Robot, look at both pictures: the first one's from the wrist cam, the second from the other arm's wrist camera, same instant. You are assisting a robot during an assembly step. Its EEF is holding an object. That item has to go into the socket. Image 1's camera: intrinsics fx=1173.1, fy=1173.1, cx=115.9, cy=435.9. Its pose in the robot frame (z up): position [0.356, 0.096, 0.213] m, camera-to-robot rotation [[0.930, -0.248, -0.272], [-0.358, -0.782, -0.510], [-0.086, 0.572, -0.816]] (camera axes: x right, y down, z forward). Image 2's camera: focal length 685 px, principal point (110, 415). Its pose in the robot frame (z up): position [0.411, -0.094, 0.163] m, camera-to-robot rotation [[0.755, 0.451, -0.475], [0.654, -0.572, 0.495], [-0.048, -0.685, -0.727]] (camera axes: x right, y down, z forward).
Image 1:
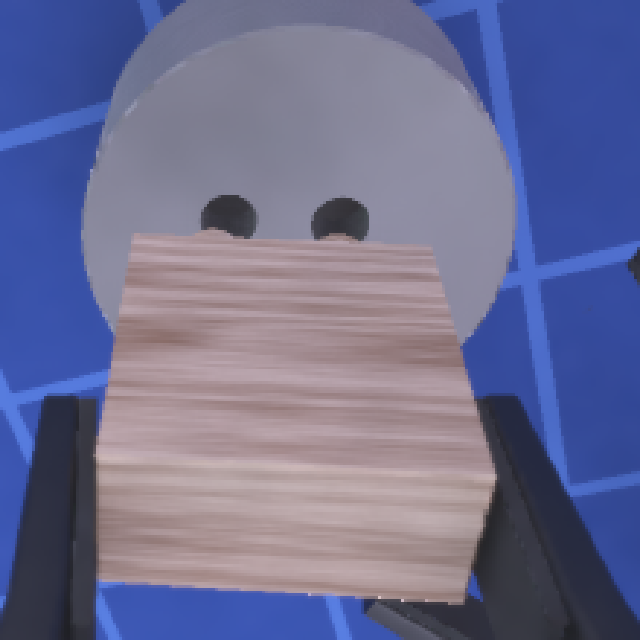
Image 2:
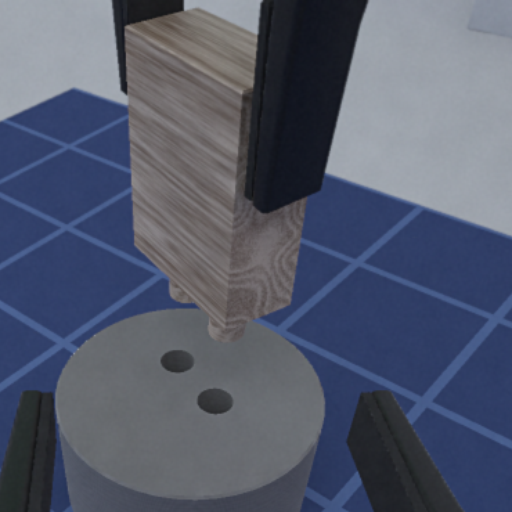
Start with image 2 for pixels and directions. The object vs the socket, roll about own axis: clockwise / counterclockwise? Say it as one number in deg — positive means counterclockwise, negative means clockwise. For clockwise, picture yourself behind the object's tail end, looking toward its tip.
-1
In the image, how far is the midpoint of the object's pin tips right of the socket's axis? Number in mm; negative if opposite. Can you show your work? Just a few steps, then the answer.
Tip at (205, 312), socket at (195, 380)
Gap along the axis ≈ 19.6 mm
Pushed straight in, it lands at (201, 370)
Its miss has a component of 5.6 px right
Scale that way ≈ 3.77 px/mm
Offset = 5.6 / 3.77 = 1.5 mm
Final answer: 1.5
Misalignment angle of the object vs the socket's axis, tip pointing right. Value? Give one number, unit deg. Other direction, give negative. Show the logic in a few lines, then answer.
Tip at (205, 312)
50 mm back along its center line: (215, 110)
If it were straight, that would be at (219, 110)
The difference has a component of 4.2 px left
At about 5.17 px/mm, that's 4.2 / 5.17 = 0.8 mm
Its tail end leans asin(0.8 / 50) = 1° that way, so its tip points right
Final answer: 1
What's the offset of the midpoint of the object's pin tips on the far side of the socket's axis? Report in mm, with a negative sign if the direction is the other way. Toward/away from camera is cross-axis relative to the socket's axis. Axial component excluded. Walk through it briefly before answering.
Image 2: tip at (205, 312), socket at (195, 380)
Image 1: tip at (274, 256), socket at (284, 222)
Let g be the gap along the axis, d the offset away from image 2's camera, and s the offset to the right in image 2
s ≈ 1.5 mm
In image 2 it looks 16.9 mm out along the axis: 0.72 g + 0.69 d = 16.9
In image 1 it looks 4.7 mm out along the axis: 0.42 g - 0.63 d - 0.65 s = 4.7
Solving: g = 19.6 mm, d = 4.1 mm
Final answer: 4.1
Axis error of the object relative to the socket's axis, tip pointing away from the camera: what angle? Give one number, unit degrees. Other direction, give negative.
0
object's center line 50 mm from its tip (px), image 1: (282, 462)
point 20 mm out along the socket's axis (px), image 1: (288, 279)
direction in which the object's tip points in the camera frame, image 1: [0.09, -0.59, 0.81]
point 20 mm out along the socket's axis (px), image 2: (199, 321)
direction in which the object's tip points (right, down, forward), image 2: [0.07, 0.68, 0.73]
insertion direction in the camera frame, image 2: [0.05, 0.68, 0.73]
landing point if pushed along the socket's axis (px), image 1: (271, 201)
